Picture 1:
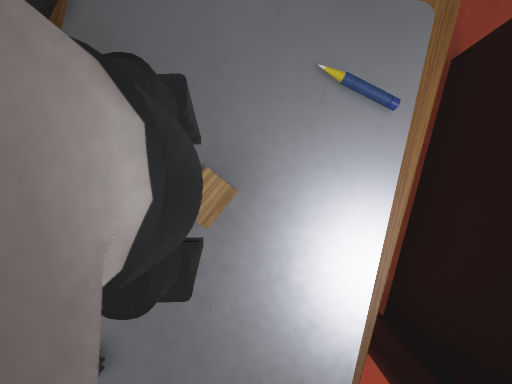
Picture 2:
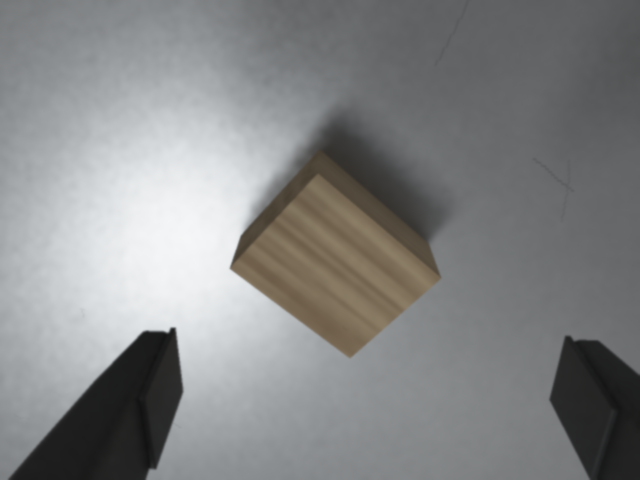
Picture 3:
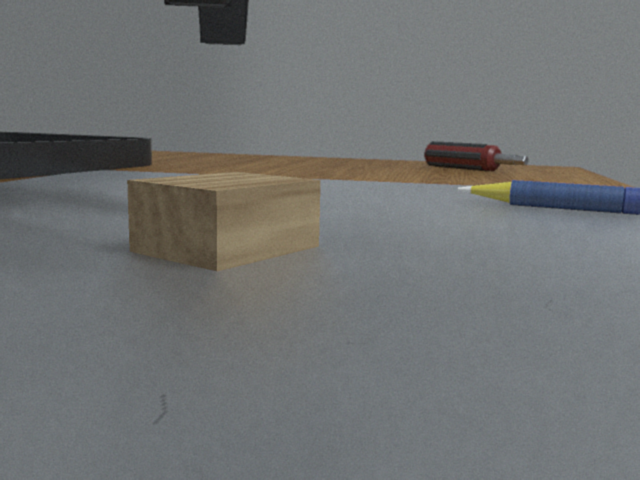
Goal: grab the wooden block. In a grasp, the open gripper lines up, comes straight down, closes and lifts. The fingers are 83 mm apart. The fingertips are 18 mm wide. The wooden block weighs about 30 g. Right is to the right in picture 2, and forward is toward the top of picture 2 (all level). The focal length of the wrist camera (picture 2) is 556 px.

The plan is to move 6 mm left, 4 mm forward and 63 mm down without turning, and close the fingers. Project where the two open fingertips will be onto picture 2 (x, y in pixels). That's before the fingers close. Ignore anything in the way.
[206, 226] and [465, 231]

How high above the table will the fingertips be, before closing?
10 mm

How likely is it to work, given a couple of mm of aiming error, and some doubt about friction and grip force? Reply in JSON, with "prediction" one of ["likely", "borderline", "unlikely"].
{"prediction": "borderline"}

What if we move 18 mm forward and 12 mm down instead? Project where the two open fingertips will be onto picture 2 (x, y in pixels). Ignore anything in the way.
[185, 261] and [550, 268]

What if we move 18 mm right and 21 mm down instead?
[271, 309] and [598, 316]

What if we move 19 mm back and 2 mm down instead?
[191, 415] and [538, 423]

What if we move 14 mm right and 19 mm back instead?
[249, 424] and [603, 432]

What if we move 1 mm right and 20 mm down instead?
[204, 310] and [531, 317]

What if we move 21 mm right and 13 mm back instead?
[276, 407] and [636, 415]
